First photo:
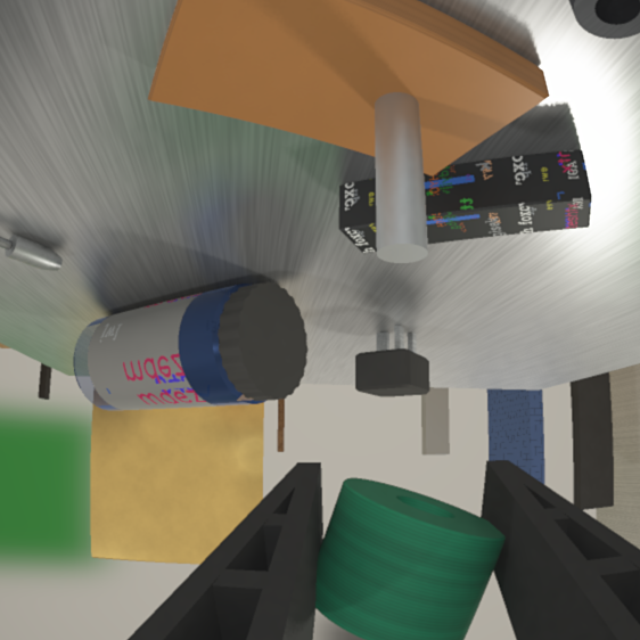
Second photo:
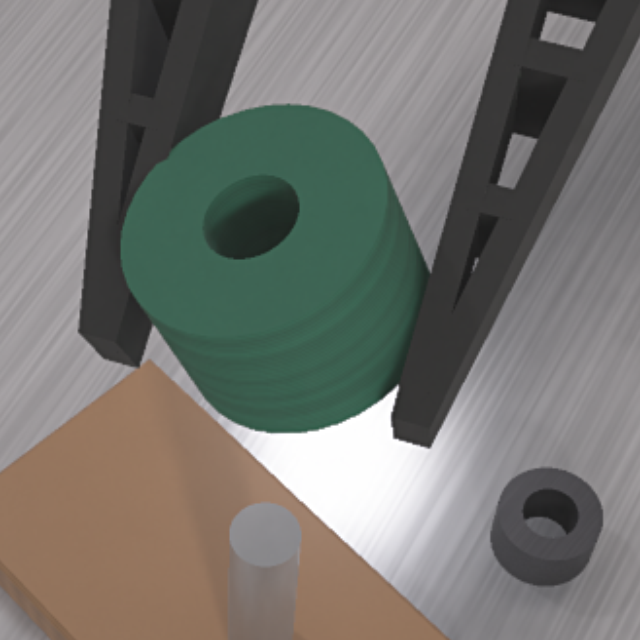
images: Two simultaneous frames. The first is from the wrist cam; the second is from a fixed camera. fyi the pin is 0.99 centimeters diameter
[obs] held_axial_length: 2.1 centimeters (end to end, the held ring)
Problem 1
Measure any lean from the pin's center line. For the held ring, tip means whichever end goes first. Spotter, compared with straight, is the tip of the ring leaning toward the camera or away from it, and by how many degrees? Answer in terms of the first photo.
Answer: Toward the camera, 3.8°
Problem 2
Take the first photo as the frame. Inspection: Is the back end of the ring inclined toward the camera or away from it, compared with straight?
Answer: The back end is inclined 3.8° away from the camera.
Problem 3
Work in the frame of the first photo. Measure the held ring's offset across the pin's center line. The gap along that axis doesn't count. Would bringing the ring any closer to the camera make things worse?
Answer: Yes
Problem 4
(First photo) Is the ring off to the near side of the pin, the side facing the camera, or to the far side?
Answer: near
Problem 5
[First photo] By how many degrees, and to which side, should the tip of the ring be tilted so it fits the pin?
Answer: 19.5° to the left
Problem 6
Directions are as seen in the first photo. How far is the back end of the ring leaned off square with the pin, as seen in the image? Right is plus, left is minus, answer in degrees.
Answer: -19.5°
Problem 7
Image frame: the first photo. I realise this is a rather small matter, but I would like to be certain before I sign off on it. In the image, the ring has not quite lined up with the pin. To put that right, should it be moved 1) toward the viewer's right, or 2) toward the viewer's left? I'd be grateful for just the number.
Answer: 2
